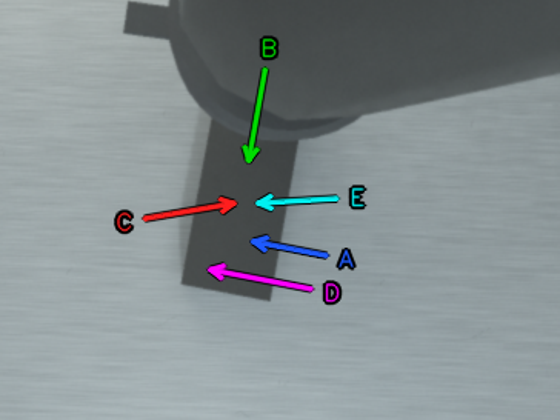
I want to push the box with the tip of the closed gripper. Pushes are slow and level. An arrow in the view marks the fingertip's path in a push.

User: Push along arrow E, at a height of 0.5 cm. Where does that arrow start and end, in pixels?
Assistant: From [336, 198] to [258, 203]

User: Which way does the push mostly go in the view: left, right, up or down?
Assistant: left

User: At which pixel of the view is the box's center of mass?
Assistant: [240, 204]

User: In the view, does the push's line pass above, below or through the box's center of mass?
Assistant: Through it

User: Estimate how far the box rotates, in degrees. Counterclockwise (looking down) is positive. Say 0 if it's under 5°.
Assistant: 0
